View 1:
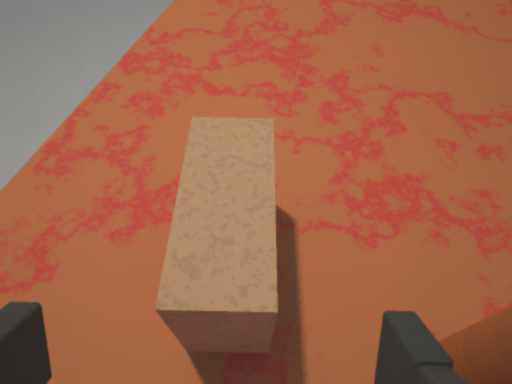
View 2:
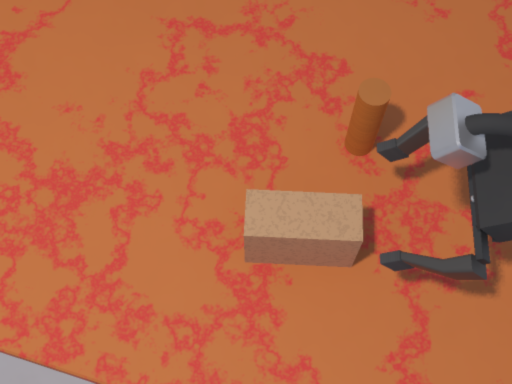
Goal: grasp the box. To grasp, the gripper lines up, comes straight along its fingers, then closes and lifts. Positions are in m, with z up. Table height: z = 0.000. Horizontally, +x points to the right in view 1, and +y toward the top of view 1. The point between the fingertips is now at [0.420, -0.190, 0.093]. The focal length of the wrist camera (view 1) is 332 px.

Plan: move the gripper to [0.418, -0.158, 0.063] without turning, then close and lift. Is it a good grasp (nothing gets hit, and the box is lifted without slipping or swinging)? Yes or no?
Yes
